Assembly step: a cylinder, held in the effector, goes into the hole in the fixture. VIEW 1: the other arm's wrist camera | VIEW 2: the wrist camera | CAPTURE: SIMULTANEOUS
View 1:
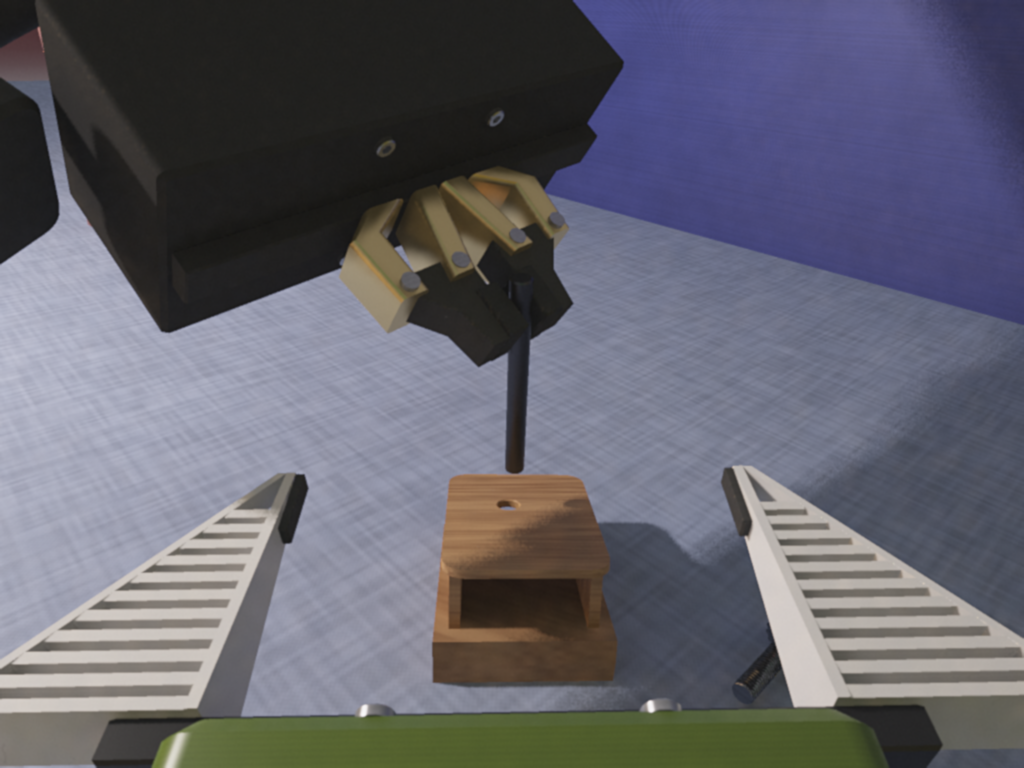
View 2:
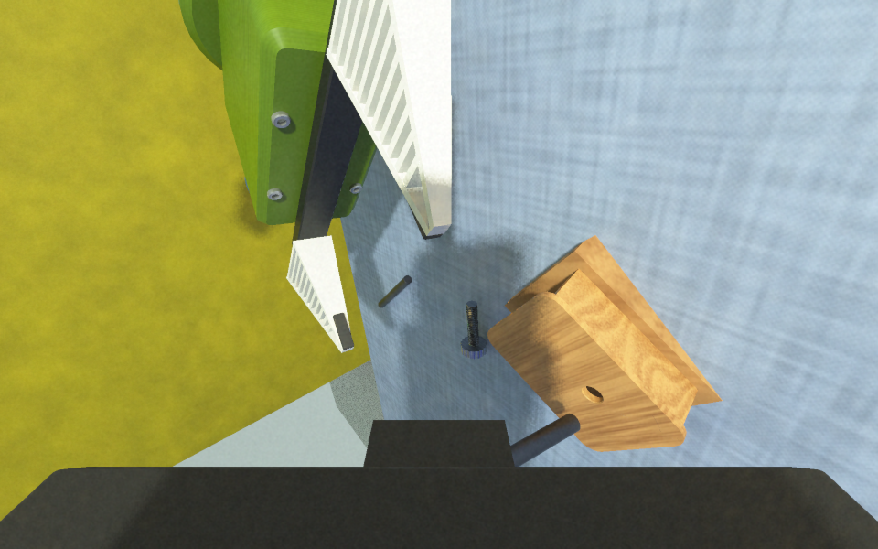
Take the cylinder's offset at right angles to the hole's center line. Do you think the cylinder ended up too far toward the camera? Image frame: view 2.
No
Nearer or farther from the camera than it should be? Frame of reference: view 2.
farther
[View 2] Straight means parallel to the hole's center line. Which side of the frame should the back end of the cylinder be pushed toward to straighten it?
Right
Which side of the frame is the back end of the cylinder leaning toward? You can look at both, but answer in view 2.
Left
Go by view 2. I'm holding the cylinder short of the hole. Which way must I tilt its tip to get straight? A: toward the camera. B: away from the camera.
A
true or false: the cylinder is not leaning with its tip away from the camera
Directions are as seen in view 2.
false
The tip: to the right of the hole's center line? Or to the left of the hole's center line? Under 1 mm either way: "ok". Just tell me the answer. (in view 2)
ok
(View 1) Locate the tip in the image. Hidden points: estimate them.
(514, 468)
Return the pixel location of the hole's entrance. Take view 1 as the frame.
(508, 504)
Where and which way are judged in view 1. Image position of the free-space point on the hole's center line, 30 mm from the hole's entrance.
(511, 409)
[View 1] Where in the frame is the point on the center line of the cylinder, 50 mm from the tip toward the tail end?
(519, 326)
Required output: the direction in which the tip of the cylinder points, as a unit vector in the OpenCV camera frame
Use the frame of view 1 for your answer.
[-0.03, 0.79, 0.61]
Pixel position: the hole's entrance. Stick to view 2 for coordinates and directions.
(592, 394)
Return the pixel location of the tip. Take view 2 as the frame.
(573, 421)
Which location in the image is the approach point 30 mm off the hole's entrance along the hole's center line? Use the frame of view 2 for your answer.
(547, 467)
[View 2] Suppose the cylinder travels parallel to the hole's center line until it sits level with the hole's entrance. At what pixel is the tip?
(589, 396)
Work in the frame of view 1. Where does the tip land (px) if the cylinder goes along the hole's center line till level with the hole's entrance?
(513, 504)
